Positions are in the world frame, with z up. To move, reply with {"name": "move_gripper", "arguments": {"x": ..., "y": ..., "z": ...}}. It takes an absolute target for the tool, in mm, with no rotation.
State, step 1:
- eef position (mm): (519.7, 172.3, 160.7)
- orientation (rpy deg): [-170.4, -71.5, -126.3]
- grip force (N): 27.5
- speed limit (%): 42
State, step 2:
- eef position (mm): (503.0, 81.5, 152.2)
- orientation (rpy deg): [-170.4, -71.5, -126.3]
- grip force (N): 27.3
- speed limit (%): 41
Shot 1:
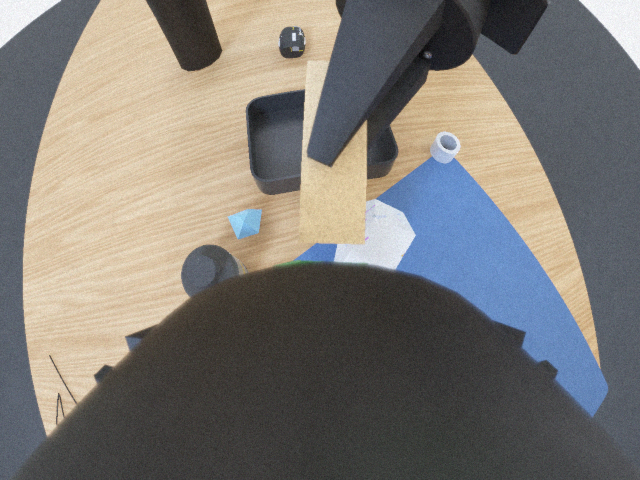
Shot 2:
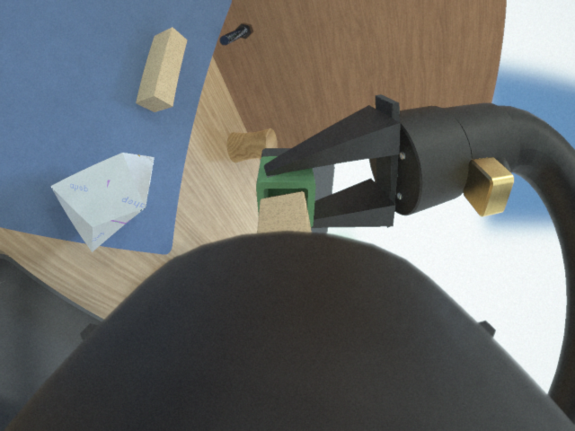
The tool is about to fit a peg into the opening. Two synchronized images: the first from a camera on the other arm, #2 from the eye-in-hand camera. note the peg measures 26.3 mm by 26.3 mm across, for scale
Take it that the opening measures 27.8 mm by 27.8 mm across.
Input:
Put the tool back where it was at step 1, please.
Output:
{"name": "move_gripper", "arguments": {"x": 519.7, "y": 172.3, "z": 160.7}}
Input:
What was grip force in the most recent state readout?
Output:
27.3 N
